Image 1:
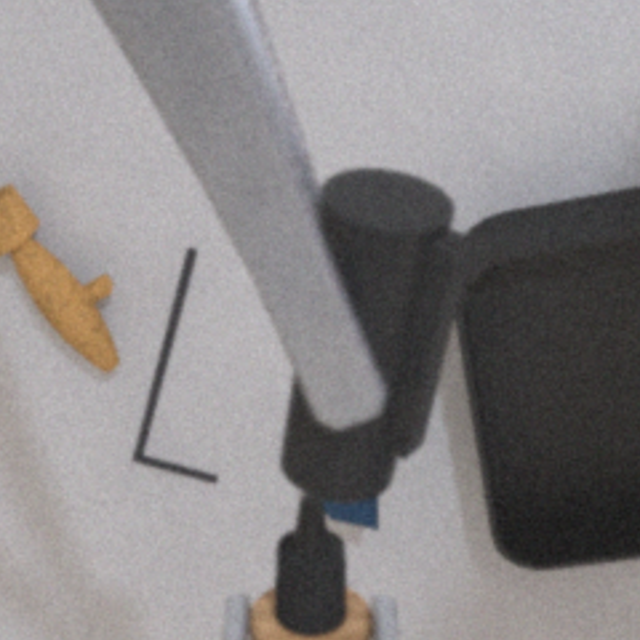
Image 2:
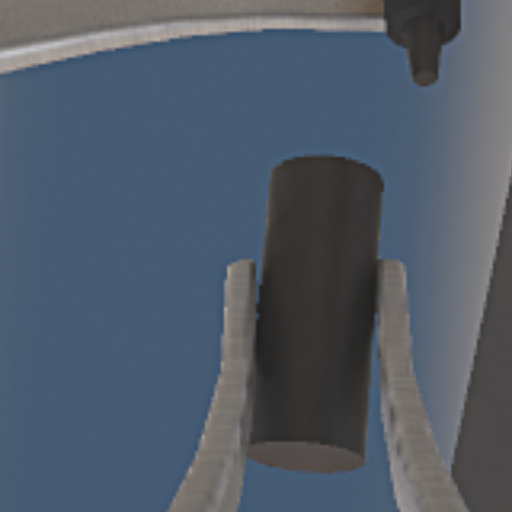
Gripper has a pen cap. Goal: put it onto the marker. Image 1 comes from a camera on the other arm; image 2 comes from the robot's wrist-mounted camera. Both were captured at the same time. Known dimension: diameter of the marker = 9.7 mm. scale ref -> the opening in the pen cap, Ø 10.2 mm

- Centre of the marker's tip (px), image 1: (311, 499)
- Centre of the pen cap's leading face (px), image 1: (336, 468)
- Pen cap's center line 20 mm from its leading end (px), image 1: (366, 312)
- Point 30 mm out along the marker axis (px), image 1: (312, 273)
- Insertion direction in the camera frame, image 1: [0.02, 0.78, 0.62]
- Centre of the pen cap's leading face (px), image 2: (326, 178)
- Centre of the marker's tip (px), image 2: (425, 78)
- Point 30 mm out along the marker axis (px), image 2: (435, 311)
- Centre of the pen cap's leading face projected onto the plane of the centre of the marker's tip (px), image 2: (326, 91)
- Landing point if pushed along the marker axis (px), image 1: (334, 554)
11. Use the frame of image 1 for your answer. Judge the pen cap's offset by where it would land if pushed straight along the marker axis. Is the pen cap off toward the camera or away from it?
toward
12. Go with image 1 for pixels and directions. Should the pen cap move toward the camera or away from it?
away
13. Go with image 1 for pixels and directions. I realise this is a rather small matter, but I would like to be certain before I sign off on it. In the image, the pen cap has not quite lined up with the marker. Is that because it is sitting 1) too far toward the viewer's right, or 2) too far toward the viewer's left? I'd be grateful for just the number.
1
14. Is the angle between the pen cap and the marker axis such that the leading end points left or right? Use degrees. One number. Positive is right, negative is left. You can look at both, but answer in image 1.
-7.7
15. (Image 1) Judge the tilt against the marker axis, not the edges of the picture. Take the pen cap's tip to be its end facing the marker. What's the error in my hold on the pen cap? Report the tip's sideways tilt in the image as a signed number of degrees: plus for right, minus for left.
-7.7°
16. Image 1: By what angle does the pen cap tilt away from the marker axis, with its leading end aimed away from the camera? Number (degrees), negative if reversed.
4.1
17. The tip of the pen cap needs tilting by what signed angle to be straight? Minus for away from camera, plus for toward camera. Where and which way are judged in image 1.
+4.1°
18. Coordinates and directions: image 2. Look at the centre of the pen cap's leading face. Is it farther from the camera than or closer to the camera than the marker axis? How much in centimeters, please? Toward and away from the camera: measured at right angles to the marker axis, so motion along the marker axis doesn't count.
0.18 cm farther
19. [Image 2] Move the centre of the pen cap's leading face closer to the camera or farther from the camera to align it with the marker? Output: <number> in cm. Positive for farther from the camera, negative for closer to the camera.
-0.18
